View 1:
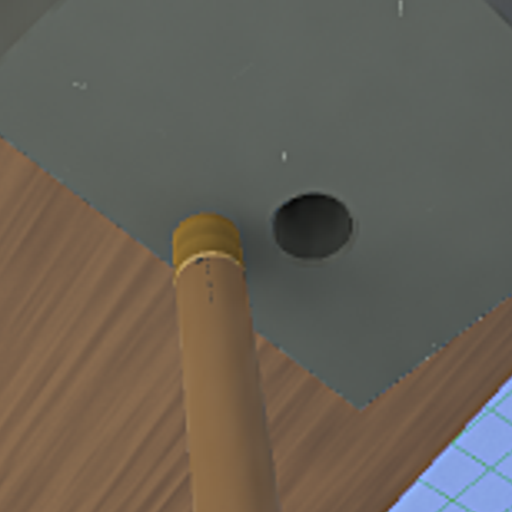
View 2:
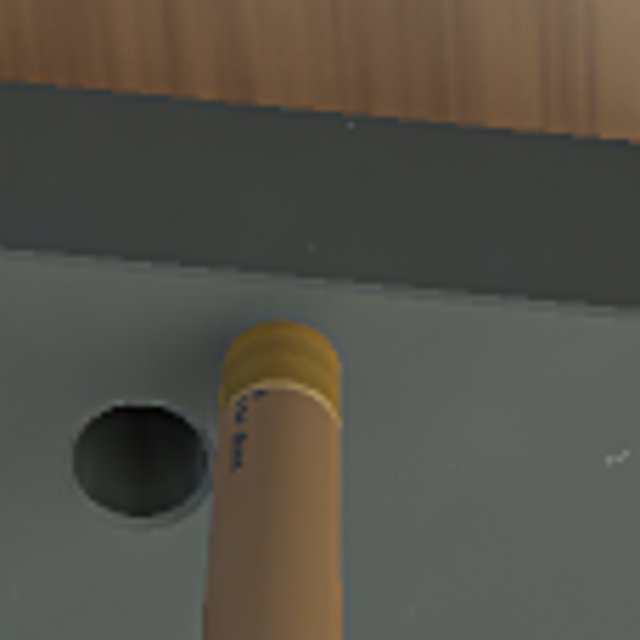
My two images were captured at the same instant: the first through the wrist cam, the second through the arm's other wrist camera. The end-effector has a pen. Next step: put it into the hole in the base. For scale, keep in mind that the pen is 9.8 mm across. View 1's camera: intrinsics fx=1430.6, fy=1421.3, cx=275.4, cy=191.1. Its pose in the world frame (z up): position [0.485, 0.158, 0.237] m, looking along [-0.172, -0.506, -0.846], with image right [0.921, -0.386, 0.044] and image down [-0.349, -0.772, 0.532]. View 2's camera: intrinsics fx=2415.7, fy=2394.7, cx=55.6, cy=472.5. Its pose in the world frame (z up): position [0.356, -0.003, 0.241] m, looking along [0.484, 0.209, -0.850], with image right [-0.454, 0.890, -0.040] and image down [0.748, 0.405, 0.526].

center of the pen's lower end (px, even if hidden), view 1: (205, 237)
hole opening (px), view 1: (313, 230)
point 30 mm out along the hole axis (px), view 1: (328, 359)
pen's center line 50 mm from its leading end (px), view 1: (233, 481)
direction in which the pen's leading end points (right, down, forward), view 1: [-0.11, -0.54, 0.83]
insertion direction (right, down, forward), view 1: [-0.04, -0.53, 0.85]
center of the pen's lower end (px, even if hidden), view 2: (281, 365)
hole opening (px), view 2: (139, 466)
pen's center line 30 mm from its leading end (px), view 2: (273, 573)
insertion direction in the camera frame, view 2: [0.04, -0.53, 0.85]
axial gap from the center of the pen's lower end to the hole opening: 0.4 mm
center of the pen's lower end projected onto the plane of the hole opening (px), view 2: (280, 363)
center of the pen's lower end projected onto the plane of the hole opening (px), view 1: (205, 235)
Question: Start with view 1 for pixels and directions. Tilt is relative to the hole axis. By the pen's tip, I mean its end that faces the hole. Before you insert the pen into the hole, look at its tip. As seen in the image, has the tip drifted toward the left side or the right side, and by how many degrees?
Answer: The left side, 4 degrees
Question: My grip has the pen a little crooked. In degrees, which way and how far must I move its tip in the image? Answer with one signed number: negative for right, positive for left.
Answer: -4°
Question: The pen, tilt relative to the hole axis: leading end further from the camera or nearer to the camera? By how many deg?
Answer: nearer, 1°
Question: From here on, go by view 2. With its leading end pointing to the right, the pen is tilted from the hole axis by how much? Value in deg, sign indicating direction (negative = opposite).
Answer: +3
